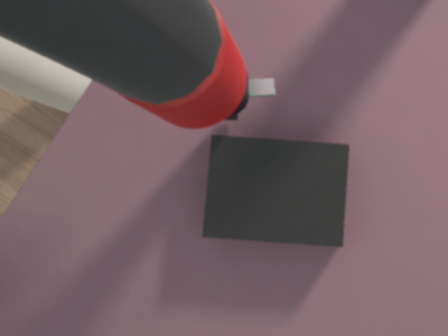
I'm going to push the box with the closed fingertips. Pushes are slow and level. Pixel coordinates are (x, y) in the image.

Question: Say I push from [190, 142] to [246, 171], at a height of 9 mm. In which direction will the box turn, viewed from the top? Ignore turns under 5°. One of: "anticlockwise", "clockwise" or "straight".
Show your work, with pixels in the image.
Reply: In the image, it goes mostly right.
The center of mass is at [278, 190].
The push's line passes through the center of mass.
Pushing right, through the center of mass, slides it with almost no turn.
Answer: straight
